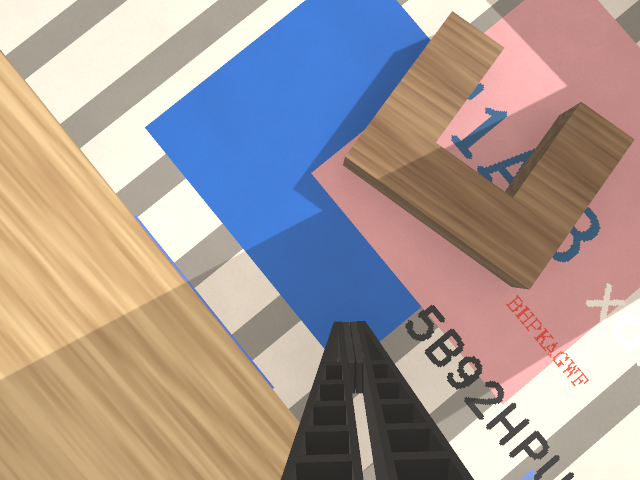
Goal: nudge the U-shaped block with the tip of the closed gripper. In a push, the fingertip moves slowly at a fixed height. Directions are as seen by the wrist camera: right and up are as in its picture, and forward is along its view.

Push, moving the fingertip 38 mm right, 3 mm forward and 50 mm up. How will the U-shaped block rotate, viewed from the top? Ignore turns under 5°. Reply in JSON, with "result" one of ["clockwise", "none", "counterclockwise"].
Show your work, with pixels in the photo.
The push goes from (349, 336) to (455, 194).
In the photo, it goes mostly up.
The center of mass is at (476, 162).
The push's line passes through the center of mass.
Pushing up, through the center of mass, slides it with almost no turn.
Answer: {"result": "none"}

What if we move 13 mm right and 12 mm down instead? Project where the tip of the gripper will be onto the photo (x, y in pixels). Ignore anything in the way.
(387, 370)

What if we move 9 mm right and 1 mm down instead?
(375, 339)
